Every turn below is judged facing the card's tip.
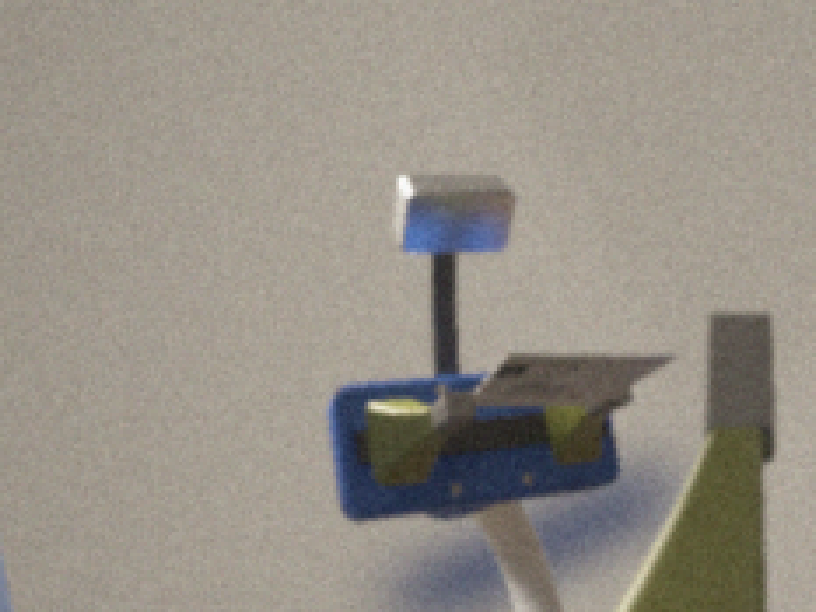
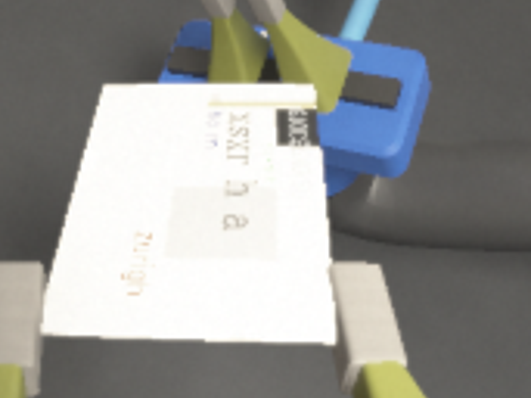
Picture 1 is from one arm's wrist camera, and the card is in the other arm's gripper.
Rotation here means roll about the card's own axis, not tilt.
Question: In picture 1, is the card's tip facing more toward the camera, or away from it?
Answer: toward

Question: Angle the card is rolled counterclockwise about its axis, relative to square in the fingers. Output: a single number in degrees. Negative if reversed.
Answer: -6

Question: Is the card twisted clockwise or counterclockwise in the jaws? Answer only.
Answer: clockwise
